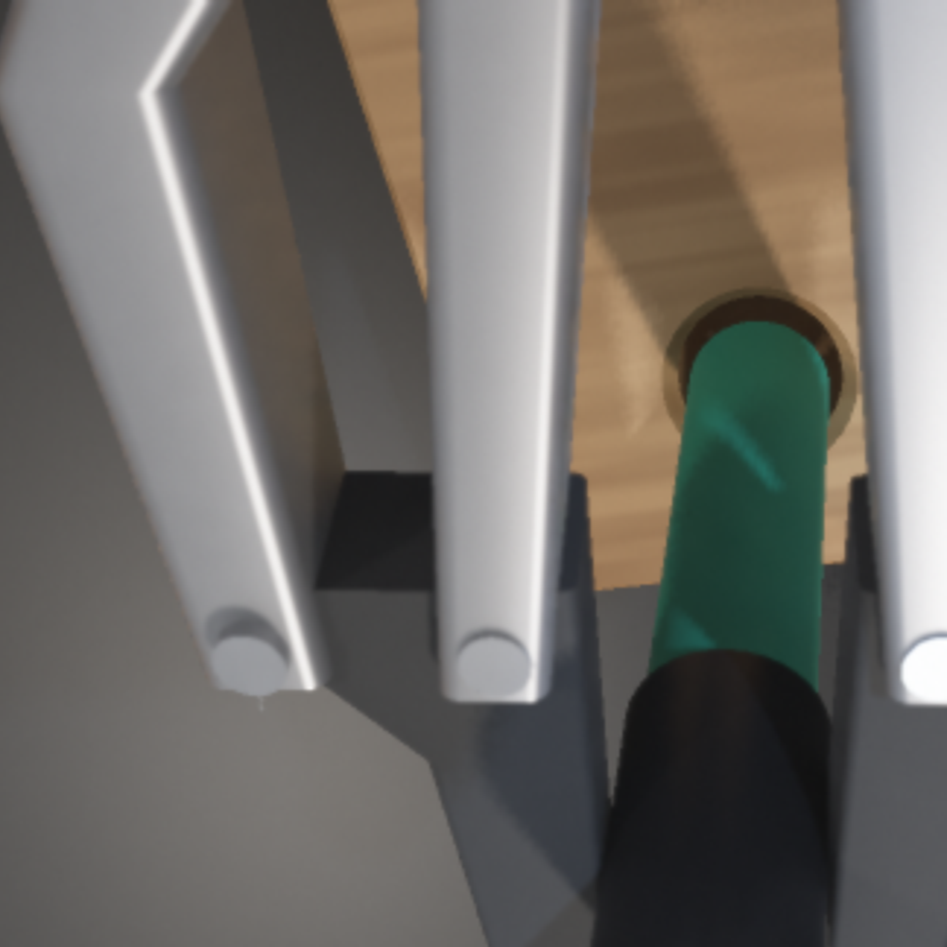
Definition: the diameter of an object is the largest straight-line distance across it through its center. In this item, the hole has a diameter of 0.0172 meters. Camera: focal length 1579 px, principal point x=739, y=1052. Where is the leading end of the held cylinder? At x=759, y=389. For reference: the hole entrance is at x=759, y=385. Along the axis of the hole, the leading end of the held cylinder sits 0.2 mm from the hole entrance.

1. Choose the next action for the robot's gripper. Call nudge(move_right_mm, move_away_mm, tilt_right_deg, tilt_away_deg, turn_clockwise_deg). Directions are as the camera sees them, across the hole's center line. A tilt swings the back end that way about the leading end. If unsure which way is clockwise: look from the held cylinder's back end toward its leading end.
nudge(0.0, -0.4, 0, 0, 0)
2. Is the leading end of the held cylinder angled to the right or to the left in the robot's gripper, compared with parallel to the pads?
right
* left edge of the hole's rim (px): x=676, y=377
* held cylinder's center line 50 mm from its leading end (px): x=730, y=702
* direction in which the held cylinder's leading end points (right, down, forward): [0.06, -0.78, 0.62]
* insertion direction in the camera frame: [0.06, -0.78, 0.62]
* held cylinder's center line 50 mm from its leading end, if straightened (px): x=730, y=702
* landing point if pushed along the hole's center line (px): x=759, y=389
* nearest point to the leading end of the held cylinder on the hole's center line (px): x=759, y=386
